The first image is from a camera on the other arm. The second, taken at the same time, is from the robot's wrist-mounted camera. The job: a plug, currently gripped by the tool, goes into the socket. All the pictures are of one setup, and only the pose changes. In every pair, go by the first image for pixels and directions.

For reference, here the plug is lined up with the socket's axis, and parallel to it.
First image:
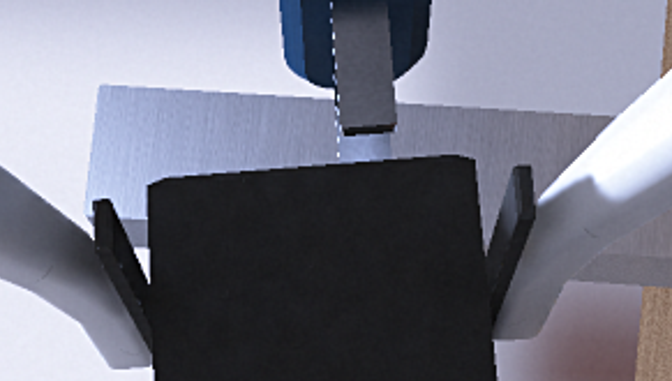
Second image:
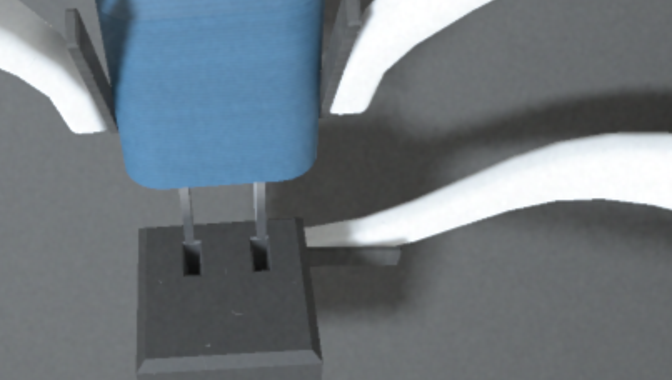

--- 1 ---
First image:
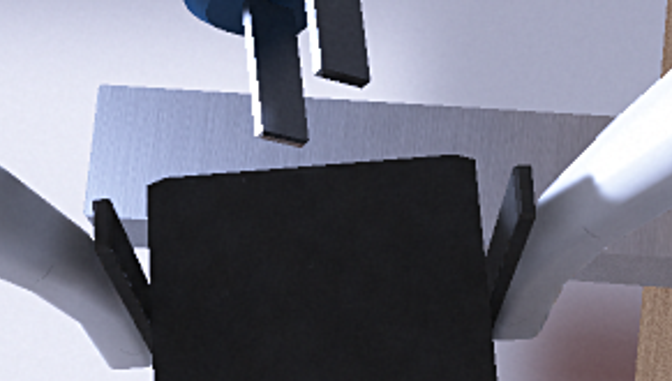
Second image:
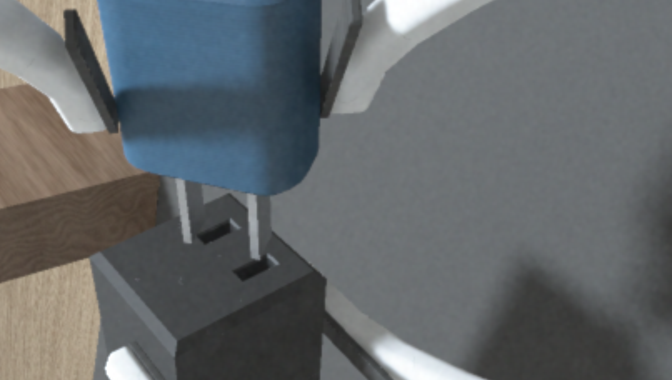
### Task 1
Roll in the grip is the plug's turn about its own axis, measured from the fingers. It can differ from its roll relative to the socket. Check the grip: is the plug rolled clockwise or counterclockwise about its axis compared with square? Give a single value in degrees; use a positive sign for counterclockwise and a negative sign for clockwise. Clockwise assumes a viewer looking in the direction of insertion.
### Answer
-25

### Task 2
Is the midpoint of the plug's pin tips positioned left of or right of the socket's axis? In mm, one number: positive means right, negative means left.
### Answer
-5.9

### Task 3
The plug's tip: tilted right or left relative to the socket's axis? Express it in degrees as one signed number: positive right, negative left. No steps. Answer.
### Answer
+2

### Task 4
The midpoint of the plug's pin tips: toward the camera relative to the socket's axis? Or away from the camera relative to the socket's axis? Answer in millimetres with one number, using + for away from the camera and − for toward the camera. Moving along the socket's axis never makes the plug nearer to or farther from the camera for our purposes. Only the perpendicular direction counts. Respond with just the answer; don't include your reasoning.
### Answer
-6.9

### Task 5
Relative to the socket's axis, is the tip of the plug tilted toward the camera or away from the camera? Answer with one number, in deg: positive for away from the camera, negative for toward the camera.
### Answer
0

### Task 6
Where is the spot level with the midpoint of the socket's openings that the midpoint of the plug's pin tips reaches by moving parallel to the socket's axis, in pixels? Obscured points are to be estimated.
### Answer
[317, 197]

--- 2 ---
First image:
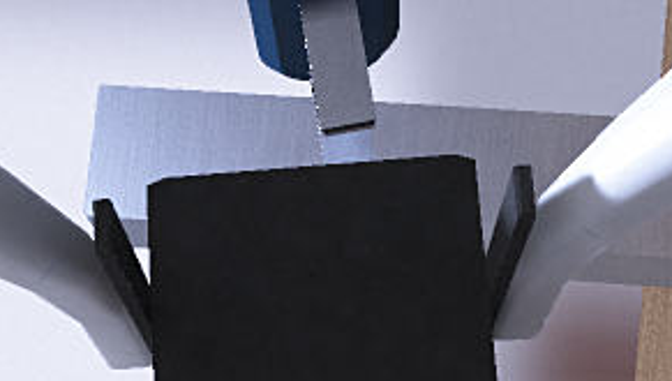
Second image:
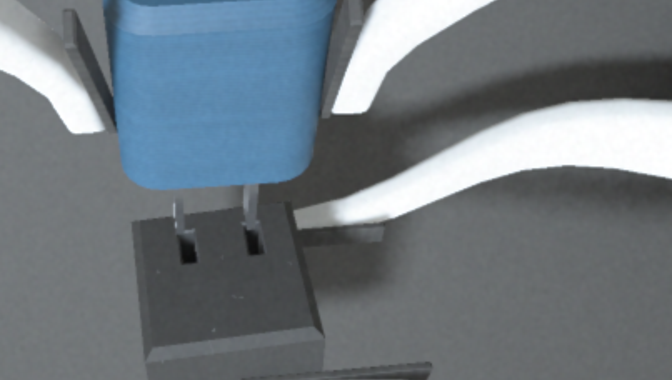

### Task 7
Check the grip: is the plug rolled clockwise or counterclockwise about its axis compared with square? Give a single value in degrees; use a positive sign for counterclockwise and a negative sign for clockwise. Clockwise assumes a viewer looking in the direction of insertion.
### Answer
+2

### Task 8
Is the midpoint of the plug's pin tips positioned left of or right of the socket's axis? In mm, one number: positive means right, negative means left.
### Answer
-1.9

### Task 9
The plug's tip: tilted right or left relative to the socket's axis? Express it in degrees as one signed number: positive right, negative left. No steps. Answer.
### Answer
+5

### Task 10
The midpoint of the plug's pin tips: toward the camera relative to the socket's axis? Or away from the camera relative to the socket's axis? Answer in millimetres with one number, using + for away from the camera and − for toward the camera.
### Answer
+1.1

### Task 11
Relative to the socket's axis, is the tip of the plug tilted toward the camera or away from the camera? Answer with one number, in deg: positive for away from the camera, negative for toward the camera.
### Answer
+3

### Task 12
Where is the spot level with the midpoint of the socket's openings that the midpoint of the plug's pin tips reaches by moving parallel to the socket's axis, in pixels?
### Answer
[357, 228]
